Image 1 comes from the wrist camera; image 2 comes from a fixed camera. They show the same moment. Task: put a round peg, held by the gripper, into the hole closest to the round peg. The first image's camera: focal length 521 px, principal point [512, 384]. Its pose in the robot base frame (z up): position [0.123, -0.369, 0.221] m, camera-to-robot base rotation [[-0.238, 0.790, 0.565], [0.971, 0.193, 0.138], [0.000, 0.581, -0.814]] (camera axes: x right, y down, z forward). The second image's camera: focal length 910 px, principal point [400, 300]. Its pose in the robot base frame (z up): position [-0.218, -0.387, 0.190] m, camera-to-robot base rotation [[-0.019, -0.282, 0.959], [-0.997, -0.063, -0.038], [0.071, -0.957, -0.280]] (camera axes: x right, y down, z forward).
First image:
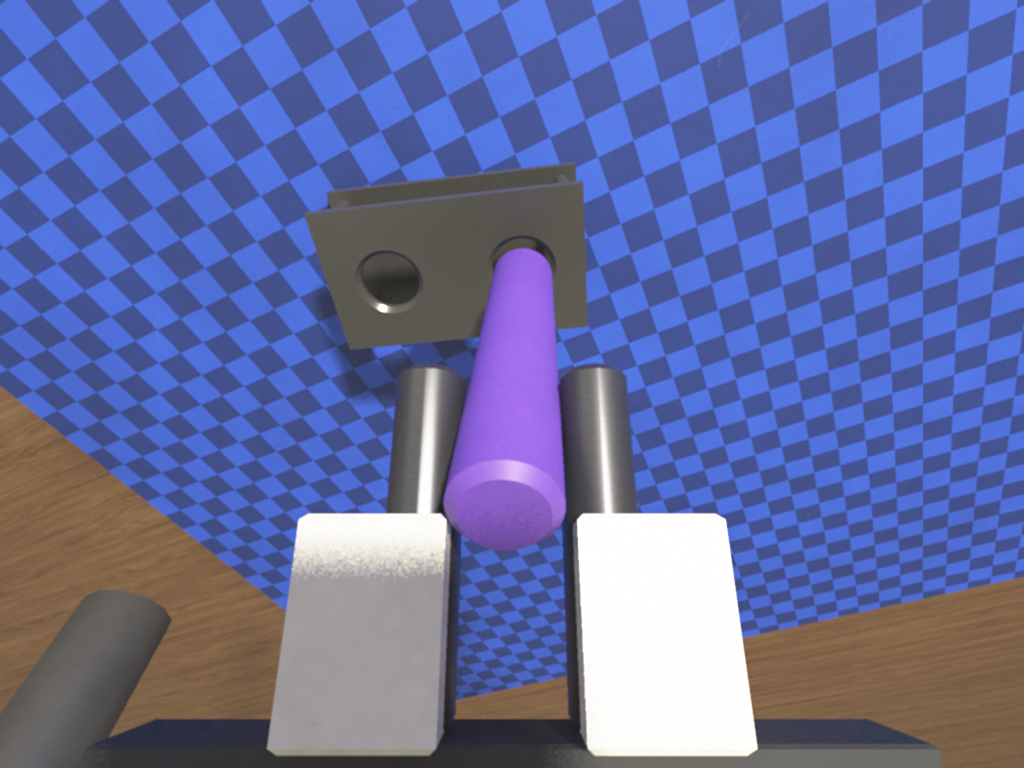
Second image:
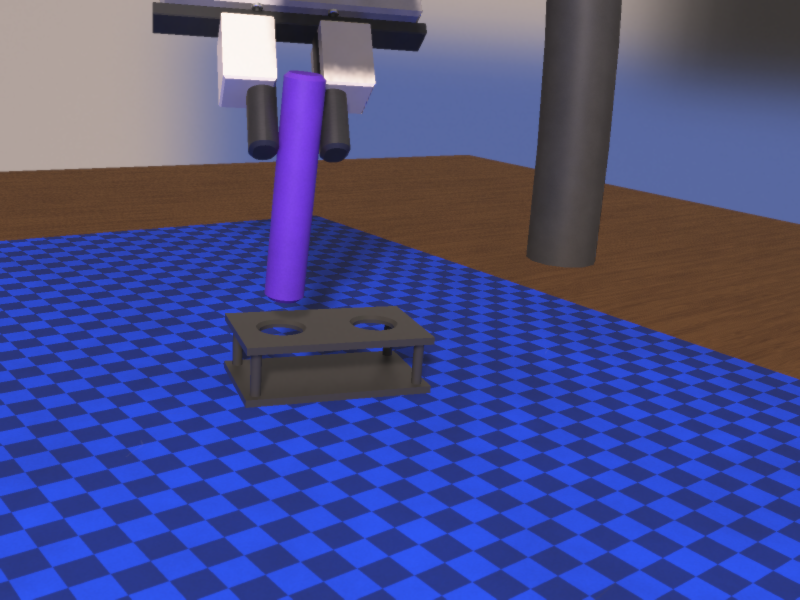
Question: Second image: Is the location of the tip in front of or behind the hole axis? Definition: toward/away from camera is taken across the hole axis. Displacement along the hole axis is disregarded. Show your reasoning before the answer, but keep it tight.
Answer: The second image: tip at [283, 297], hole at [281, 327]
The first image: tip at [522, 275], hole at [521, 269]
Let g be the gap along the axis, d the offset away from the second image's camera, and s the offset to the right in the second image
s ≈ 0.7 mm
In the second image it looks 13.6 mm out along the axis: 0.95 g + 0.32 d = 13.6
In the first image it looks 1.9 mm out along the axis: 0.39 g + 0.9 d - 0.18 s = 1.9
Solving: g = 15.9 mm, d = -4.6 mm
So: in front

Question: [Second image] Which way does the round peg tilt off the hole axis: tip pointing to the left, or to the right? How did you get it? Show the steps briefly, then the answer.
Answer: Tip at [283, 297]
50 mm back along its center line: [294, 192]
If it were straight, that would be at [287, 190]
The difference has a component of 6.2 px to the right
At about 2.26 px/mm, that's 6.2 / 2.26 = 2.7 mm
Its tail end leans asin(2.7 / 50) = 3° that way, so its tip points to the left
So: left

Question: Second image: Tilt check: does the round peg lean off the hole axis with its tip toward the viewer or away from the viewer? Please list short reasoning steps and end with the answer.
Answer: If it were straight, the round peg would be seen about 73° from end-on
It's seen about 70° from end-on
Its tail end leans 73 - 70 = 3° toward the viewer, so its tip points away from the viewer
So: away
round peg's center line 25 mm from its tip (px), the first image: [520, 307]
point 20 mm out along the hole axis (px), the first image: [522, 294]
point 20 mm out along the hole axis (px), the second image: [282, 286]
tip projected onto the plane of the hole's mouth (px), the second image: [282, 330]
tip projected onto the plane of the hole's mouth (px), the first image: [522, 255]

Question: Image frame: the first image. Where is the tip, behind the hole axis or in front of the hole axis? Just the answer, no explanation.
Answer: in front

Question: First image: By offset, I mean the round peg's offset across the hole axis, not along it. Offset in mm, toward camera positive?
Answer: 4.7 mm
